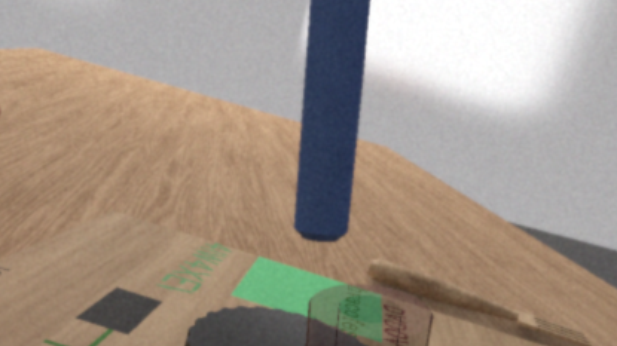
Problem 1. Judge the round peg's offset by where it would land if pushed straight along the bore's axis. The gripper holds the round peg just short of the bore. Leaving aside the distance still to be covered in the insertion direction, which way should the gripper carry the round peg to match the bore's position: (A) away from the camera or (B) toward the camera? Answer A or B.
A

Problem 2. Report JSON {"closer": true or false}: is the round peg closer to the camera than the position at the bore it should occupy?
{"closer": true}

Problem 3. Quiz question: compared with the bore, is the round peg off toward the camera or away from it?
Toward it

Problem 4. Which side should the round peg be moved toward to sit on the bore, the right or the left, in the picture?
right

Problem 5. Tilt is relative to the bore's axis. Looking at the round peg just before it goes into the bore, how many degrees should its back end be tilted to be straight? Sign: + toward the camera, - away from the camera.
+7°

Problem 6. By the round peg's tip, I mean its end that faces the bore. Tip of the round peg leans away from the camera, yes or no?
No

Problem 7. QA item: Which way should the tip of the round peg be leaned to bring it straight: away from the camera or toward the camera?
The tip should be leaned 7° away from the camera.
